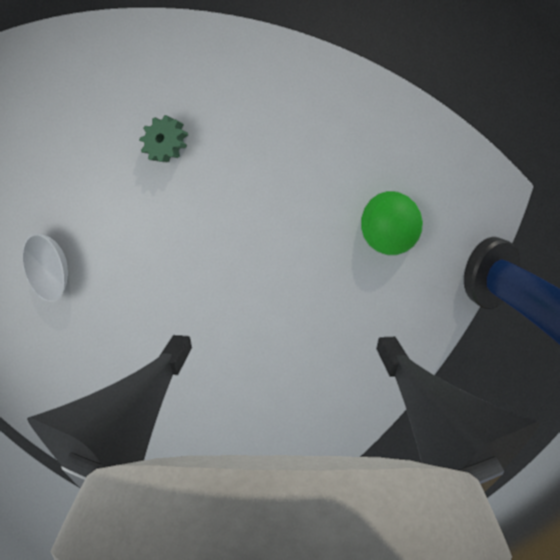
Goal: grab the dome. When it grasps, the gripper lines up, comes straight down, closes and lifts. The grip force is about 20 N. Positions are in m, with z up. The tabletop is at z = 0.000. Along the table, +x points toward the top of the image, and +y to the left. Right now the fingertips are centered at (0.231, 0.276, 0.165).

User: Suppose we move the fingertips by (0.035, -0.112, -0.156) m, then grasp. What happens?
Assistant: It's held firmly, and lifts cleanly.

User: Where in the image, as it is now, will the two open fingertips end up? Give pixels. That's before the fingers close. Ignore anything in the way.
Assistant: (360, 217) and (432, 222)

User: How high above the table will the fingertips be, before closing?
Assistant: 0.009 m

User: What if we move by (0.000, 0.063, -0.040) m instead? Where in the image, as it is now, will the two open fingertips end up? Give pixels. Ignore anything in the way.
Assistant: (120, 299) and (242, 303)

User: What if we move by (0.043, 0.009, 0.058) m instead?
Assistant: (46, 313) and (464, 322)

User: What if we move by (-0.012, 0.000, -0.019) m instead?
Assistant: (206, 341) and (361, 342)
